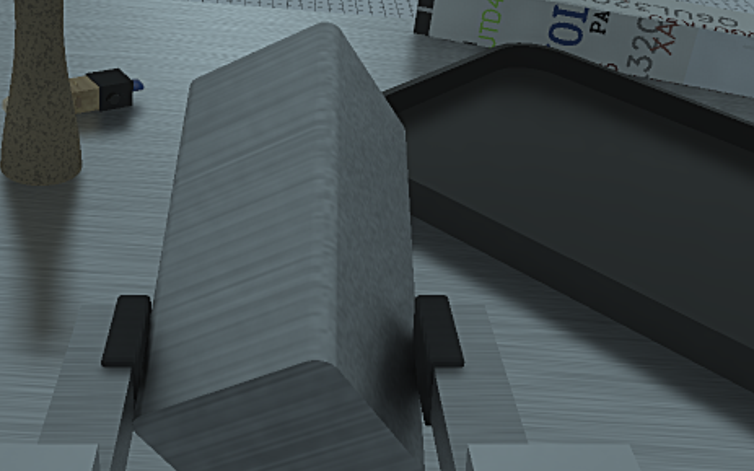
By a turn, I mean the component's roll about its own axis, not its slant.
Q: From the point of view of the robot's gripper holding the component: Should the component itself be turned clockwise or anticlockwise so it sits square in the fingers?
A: Clockwise
